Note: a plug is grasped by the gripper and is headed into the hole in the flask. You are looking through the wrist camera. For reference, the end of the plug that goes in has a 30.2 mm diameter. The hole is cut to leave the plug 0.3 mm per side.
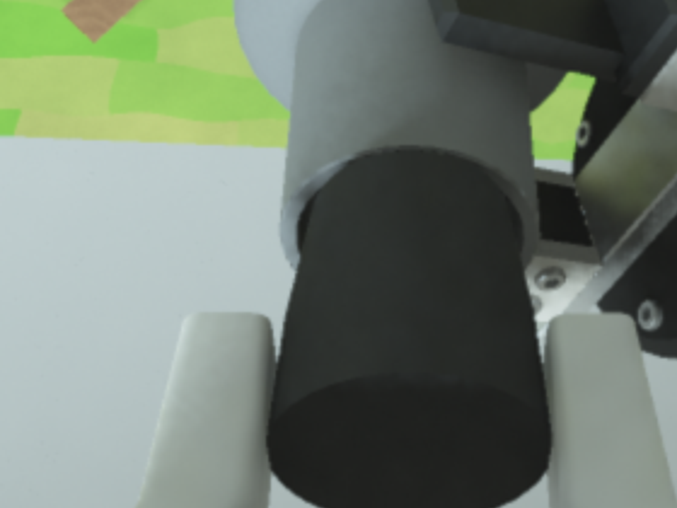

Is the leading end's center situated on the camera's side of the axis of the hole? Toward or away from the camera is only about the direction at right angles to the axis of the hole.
yes
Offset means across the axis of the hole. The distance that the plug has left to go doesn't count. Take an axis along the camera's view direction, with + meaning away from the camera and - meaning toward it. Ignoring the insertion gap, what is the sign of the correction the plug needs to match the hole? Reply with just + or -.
+
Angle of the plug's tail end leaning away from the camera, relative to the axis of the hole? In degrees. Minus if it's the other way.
0
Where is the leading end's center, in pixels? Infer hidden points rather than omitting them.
(410, 220)
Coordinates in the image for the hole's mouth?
(410, 240)
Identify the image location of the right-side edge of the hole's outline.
(523, 241)
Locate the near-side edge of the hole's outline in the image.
(410, 159)
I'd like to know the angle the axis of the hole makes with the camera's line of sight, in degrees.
49°
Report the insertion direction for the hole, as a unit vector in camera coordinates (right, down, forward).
[-0.02, -0.77, 0.64]
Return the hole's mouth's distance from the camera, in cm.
16.9 cm
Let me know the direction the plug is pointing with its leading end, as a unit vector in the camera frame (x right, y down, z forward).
[-0.02, -0.77, 0.64]
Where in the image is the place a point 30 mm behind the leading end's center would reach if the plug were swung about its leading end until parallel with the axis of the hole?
(410, 415)
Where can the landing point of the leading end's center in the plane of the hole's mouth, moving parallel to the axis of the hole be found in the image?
(410, 206)
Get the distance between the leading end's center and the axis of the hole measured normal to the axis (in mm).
7 mm
